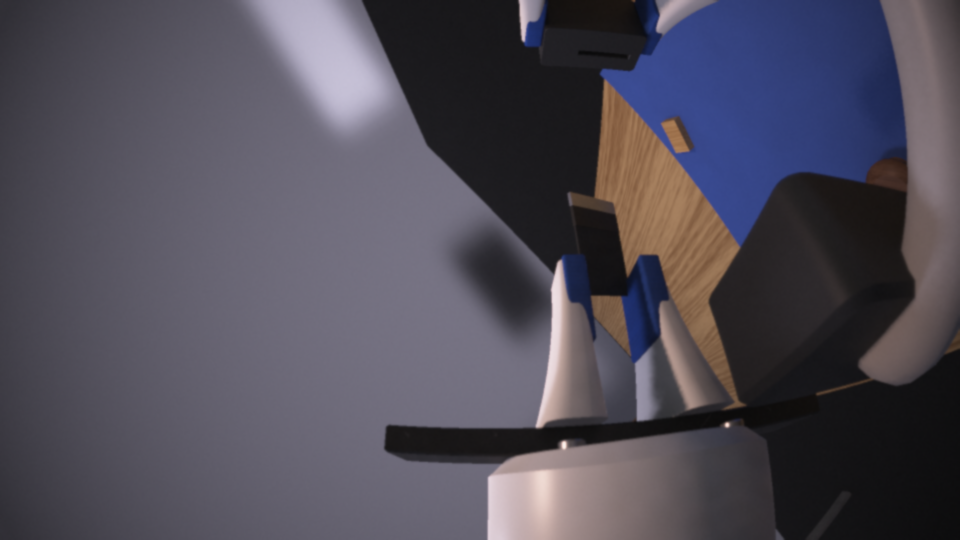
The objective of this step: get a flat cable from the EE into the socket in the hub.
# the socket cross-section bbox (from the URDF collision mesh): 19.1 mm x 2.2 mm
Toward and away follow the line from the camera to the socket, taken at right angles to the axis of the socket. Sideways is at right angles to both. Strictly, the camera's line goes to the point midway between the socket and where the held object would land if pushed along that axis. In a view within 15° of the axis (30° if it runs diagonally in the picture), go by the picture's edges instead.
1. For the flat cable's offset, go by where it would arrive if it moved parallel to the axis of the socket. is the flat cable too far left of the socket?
yes
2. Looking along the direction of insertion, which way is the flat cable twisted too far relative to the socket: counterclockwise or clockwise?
clockwise
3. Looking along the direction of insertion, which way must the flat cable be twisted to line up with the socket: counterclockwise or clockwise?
counterclockwise
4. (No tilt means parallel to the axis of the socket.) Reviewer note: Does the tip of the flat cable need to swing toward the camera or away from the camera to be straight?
The tip needs to swing 2° toward the camera.
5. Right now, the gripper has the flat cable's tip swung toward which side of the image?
Left
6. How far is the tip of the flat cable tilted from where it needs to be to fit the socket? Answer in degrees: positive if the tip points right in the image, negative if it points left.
-5°
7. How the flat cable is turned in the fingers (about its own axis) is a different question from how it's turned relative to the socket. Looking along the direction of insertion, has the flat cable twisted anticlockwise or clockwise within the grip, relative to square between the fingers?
clockwise
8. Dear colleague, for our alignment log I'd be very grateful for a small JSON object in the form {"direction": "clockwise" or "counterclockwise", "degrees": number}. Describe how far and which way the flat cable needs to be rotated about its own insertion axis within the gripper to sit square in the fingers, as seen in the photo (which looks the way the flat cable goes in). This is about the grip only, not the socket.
{"direction": "counterclockwise", "degrees": 30}
